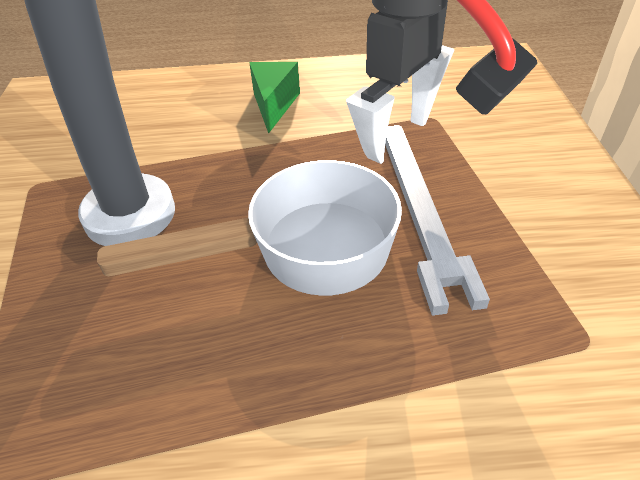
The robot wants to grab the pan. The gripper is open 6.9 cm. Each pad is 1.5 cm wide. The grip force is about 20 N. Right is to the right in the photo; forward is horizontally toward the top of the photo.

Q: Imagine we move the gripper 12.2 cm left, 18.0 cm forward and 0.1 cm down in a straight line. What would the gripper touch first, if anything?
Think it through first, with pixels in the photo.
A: Path of the gripper's tip: (397, 141) to (279, 55)
Height above the table: 6.1 cm to 6.1 cm
Nothing is in the way.
Answer: Nothing
